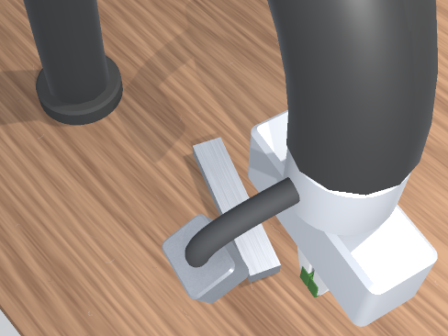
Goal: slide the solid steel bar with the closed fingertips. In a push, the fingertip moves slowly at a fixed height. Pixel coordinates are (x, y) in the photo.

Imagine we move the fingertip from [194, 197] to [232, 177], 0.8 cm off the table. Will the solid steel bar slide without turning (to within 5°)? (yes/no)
no

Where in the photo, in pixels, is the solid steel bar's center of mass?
[234, 206]

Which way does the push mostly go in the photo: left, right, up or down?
right
